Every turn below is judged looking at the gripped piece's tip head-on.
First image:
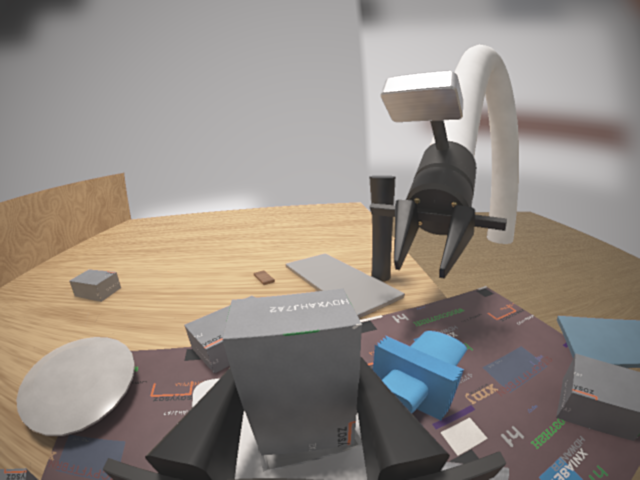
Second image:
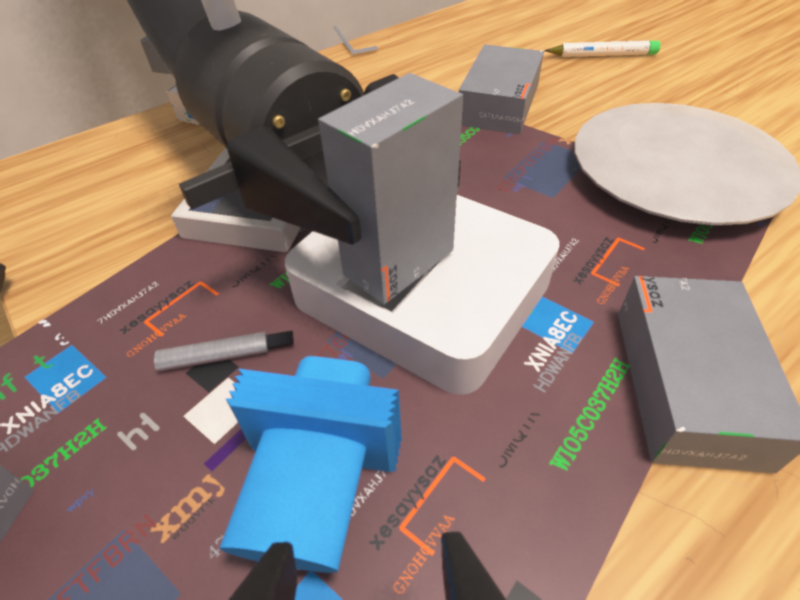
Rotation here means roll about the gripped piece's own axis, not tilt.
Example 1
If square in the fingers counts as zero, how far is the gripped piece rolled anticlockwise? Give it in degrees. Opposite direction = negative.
-6.7

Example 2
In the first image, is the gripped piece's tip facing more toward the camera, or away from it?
Away
